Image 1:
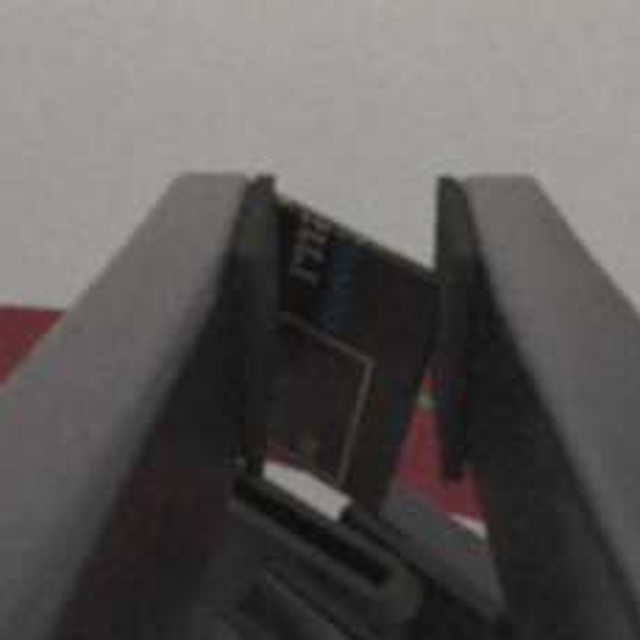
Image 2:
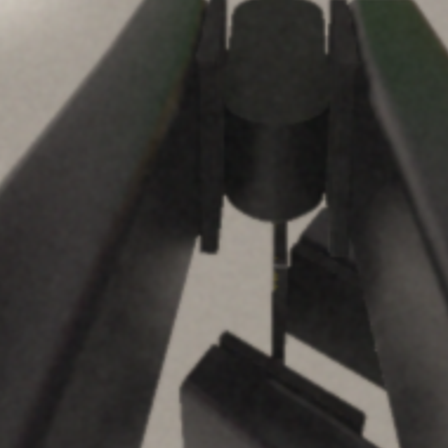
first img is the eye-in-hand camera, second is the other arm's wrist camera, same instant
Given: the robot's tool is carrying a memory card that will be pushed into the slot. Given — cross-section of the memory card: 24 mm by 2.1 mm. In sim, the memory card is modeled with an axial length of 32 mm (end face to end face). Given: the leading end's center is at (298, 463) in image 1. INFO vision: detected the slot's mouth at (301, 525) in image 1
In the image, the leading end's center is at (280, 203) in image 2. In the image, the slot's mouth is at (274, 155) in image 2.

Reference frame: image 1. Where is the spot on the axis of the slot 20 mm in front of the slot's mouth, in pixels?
(332, 399)
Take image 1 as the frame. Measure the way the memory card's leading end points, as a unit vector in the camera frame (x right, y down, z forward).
[-0.19, 0.81, 0.55]
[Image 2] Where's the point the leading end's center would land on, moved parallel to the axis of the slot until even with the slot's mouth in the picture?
(281, 147)
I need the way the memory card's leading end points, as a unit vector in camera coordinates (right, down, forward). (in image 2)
[-0.01, -0.84, -0.55]
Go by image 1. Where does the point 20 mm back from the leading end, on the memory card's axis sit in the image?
(329, 326)
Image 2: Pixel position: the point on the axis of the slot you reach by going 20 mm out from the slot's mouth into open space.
(272, 267)
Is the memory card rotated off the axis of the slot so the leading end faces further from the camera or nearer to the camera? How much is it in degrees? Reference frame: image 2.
0°
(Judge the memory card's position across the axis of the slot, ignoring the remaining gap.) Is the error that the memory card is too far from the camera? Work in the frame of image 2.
Yes
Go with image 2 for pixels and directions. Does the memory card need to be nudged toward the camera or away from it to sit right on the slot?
Toward it
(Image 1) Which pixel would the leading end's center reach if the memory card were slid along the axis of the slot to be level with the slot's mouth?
(284, 521)
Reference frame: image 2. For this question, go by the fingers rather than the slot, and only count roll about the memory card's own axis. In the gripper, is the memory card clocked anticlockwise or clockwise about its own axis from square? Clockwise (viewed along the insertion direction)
Clockwise
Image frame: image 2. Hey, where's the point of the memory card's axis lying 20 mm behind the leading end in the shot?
(278, 307)
